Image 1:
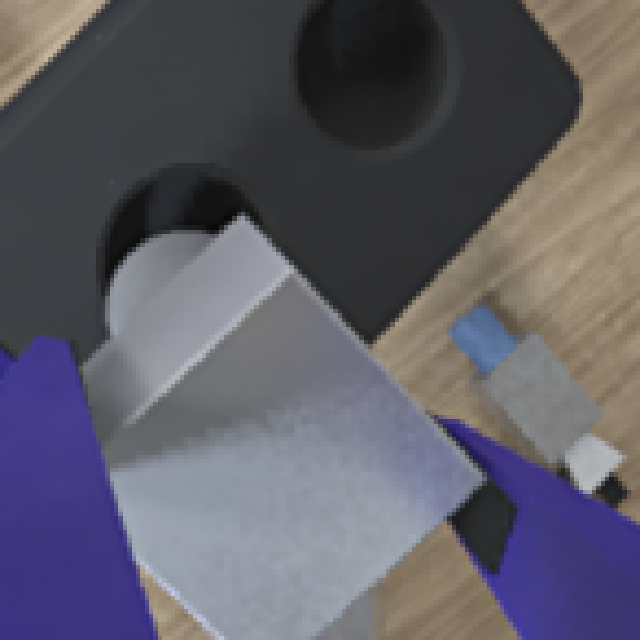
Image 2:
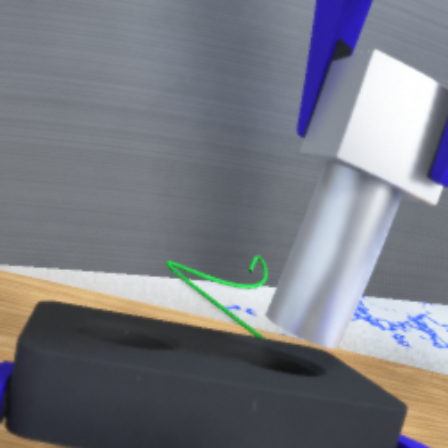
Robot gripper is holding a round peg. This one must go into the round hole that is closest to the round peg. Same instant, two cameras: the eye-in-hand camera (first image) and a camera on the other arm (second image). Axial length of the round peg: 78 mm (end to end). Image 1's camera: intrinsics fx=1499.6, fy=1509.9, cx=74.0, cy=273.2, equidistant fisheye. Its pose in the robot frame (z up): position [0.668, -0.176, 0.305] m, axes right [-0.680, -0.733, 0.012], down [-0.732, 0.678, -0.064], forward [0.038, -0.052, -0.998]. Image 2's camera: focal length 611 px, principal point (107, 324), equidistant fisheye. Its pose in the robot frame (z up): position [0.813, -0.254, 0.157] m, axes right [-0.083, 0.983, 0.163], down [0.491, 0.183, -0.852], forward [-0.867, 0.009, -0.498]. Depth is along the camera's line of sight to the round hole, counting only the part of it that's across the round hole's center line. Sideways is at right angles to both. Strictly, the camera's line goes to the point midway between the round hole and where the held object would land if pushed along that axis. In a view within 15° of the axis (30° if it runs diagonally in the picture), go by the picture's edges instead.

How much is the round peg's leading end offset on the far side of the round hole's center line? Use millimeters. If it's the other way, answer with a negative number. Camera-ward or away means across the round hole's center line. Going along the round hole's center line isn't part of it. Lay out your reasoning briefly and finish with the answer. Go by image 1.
Image 1: leading end at (185, 308), round hole at (191, 260)
Image 2: leading end at (302, 330), round hole at (274, 359)
Let g be the gap along the axis, d the offset away from image 1's camera, and s the offset downward in image 1
s ≈ 6.8 mm
In image 1 it looks 2.7 mm out along the axis: 0.35 g + 0.94 d - 0.04 s = 2.7
In image 2 it looks 10.2 mm out along the axis: 0.98 g + 0.16 d + 0.1 s = 10.2
Solving: g = 9.8 mm, d = -0.5 mm
Final answer: -0.5
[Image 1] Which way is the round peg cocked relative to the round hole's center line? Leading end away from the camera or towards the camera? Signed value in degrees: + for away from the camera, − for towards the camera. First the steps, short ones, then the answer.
Leading end at (185, 308)
50 mm back along its center line: (236, 404)
If it were straight, that would be at (311, 392)
The difference has a component of 54.4 px towards the camera
At about 7.52 px/mm, that's 54.4 / 7.52 = 7.2 mm
Its tail end leans asin(7.2 / 50) = 8° that way, so its leading end points away from the camera
Final answer: 8
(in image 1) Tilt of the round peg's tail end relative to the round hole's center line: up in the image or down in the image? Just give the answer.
Down
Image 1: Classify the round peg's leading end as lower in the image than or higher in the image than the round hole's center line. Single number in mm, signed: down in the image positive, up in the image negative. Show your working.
Leading end at (185, 308), round hole at (191, 260)
Gap along the axis ≈ 9.7 mm
Pushed straight in, it lands at (166, 296)
Its miss has a component of 43.3 px down in the image
Scale that way ≈ 6.4 px/mm
Offset = 43.3 / 6.4 = 6.8 mm
Final answer: 6.8
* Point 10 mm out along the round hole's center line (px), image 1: (211, 272)
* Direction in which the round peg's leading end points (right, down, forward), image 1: [-0.05, -0.20, 0.98]
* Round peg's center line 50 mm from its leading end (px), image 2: (367, 169)
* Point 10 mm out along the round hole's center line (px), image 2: (282, 326)
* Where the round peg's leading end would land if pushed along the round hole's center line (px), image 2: (294, 362)
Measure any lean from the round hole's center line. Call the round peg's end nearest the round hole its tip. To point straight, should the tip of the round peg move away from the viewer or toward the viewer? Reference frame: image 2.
toward
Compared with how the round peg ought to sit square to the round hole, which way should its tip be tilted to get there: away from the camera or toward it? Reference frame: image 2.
Toward it
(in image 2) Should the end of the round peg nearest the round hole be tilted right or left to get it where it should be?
right
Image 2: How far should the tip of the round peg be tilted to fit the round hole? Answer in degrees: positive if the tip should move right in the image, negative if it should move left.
+10°
